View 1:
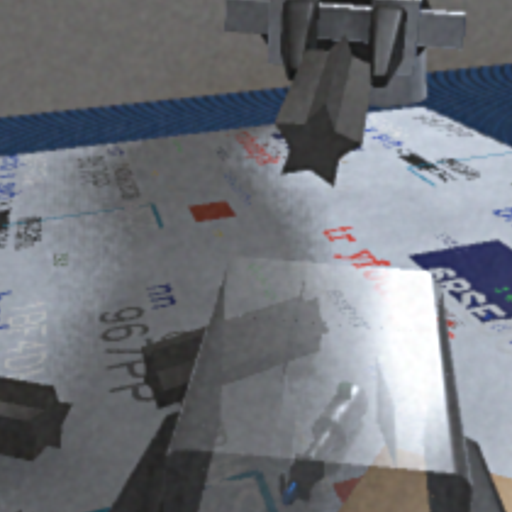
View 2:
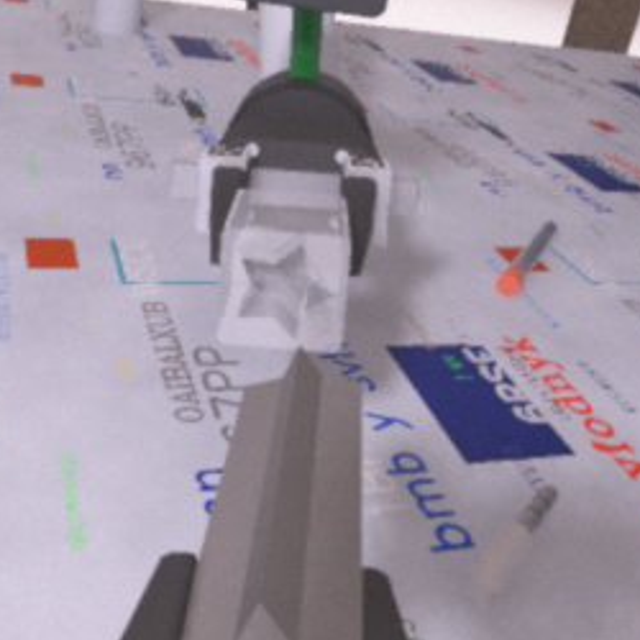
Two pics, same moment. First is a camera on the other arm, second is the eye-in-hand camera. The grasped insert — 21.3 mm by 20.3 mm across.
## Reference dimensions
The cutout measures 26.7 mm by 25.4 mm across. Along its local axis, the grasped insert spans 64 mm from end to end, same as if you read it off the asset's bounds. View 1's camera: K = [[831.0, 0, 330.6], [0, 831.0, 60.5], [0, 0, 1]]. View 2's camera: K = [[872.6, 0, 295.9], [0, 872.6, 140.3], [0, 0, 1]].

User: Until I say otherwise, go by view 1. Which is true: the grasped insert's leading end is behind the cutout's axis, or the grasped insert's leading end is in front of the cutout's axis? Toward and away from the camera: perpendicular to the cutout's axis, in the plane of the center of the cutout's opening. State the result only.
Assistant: In front
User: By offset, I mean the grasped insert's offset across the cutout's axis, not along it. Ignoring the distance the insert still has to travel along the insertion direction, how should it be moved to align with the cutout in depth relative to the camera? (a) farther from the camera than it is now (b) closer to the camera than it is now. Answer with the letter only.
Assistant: a
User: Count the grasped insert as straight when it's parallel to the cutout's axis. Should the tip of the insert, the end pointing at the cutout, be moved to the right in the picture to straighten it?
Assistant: Yes
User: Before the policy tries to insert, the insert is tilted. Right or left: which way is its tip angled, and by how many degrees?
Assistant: Left, 2.5 degrees
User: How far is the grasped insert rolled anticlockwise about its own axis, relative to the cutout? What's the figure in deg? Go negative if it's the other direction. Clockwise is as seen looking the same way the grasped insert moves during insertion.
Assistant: 26.7
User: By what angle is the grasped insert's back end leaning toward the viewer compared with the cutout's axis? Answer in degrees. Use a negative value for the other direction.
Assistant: -0.4
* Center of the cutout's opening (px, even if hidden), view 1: (327, 353)
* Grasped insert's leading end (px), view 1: (315, 146)
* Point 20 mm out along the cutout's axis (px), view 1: (332, 284)
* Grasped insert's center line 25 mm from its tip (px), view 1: (325, 111)
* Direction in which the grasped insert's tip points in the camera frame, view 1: [-0.09, 0.28, -0.96]
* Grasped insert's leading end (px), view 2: (304, 401)
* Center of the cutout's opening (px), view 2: (282, 291)
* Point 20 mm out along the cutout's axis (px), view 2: (278, 322)
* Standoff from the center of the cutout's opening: 68 mm
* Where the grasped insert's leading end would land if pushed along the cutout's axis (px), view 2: (309, 271)
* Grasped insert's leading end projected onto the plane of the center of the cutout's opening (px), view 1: (288, 316)
